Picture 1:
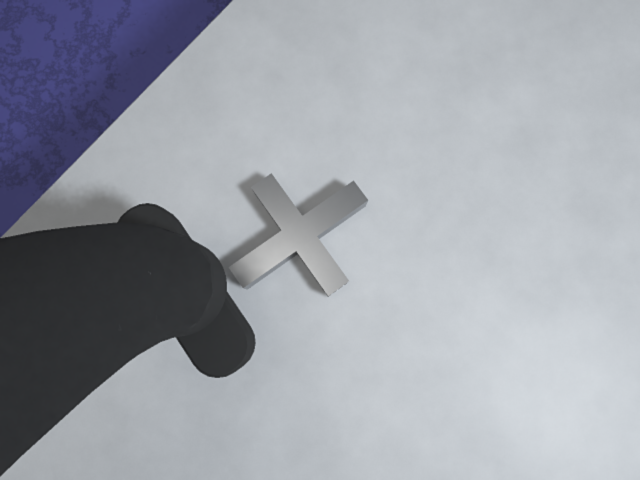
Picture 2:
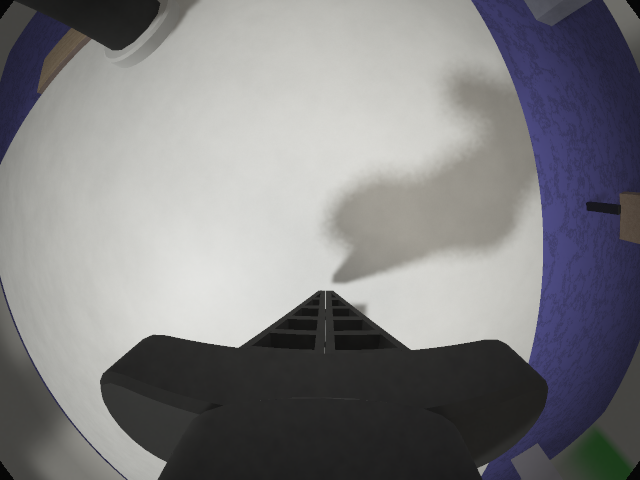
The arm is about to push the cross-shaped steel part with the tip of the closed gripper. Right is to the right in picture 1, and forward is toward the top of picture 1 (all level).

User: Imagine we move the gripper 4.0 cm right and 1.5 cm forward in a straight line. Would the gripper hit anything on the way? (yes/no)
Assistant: yes
